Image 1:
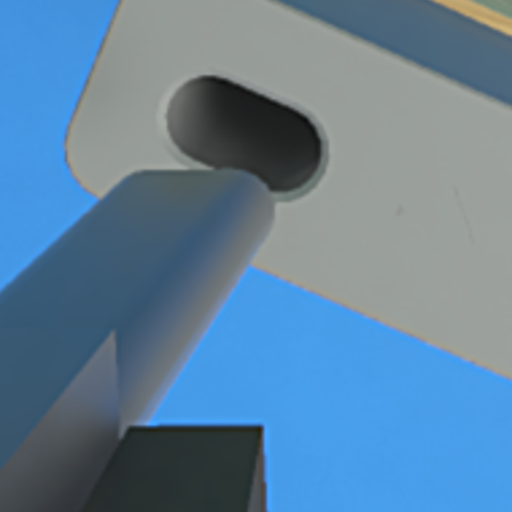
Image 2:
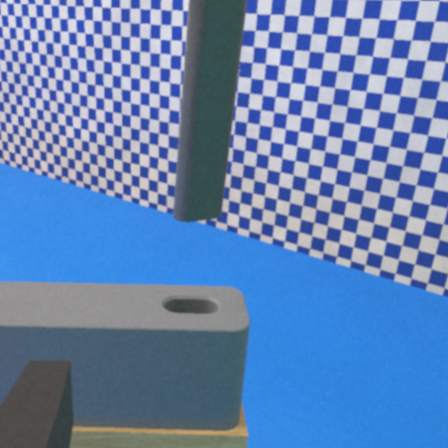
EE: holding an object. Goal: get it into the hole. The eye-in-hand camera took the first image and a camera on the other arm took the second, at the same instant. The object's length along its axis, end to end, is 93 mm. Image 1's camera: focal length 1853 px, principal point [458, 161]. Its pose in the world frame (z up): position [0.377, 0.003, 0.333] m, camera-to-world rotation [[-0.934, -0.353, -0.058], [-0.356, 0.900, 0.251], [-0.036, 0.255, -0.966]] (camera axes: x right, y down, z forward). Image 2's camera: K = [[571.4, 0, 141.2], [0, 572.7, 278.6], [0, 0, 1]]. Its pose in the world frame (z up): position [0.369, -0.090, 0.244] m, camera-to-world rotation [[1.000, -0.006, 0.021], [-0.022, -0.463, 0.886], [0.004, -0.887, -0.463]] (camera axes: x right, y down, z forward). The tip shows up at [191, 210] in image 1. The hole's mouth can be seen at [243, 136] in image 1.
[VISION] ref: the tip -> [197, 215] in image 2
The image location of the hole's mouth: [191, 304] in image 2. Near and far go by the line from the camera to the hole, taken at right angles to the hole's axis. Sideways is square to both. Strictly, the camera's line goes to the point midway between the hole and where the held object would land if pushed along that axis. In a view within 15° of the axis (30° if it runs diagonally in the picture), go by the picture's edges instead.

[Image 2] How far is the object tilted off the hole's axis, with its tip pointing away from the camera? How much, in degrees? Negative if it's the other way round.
+2
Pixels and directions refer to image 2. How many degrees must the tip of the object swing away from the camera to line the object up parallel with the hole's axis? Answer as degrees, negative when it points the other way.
-2
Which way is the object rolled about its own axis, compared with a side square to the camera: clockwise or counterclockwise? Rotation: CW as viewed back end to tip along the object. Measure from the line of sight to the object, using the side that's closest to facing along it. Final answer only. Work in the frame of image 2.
Counterclockwise
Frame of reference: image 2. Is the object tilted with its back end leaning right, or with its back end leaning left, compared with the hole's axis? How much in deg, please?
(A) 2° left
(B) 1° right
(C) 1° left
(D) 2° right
D
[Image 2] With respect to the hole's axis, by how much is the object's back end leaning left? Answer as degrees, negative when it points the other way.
-2
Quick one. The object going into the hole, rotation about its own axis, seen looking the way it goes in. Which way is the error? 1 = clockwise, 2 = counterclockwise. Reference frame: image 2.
2
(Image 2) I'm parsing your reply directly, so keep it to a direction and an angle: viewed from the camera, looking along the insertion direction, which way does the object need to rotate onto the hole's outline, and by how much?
clockwise 25°
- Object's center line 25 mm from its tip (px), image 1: [121, 293]
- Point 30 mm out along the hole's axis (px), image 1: [187, 227]
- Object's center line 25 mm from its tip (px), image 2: [206, 120]
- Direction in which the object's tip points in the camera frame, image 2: [-0.04, 0.86, 0.50]
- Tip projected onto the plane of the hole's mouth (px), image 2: [192, 305]
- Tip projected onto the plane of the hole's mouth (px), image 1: [242, 130]
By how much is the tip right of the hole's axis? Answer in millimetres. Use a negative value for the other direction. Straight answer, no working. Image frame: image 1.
-0.4
